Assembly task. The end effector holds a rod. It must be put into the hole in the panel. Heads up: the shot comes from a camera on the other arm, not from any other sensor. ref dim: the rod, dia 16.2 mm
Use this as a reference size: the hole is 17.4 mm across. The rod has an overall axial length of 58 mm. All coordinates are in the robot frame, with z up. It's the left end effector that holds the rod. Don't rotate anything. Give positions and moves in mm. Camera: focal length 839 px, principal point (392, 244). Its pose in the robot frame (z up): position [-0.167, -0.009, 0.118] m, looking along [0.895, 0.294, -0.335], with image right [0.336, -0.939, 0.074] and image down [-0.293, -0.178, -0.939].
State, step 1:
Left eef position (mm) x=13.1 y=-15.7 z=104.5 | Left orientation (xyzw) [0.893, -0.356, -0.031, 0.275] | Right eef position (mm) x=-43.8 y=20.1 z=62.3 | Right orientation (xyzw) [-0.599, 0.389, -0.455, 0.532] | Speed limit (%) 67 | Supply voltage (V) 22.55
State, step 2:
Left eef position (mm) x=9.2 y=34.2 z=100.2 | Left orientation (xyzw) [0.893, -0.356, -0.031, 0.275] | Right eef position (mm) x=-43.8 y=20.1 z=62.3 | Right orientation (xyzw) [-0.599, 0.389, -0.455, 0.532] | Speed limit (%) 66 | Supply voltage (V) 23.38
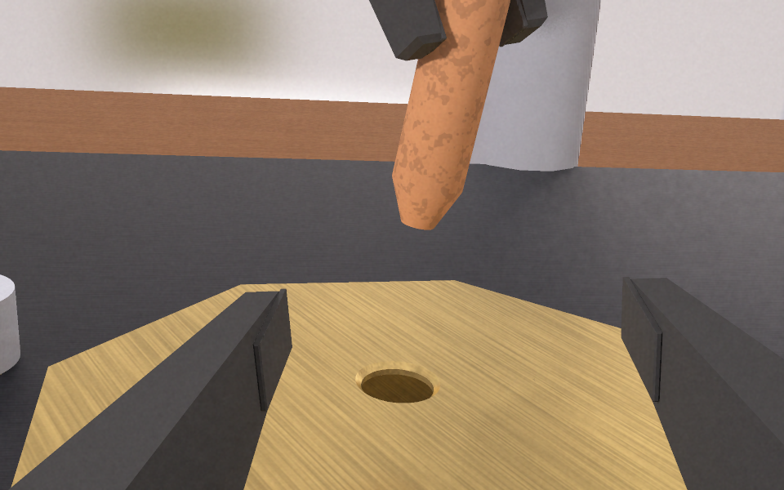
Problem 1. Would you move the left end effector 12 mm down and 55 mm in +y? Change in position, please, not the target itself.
x=0.0 y=55.0 z=-12.0
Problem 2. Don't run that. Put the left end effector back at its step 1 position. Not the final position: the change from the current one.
x=3.9 y=-49.9 z=4.3
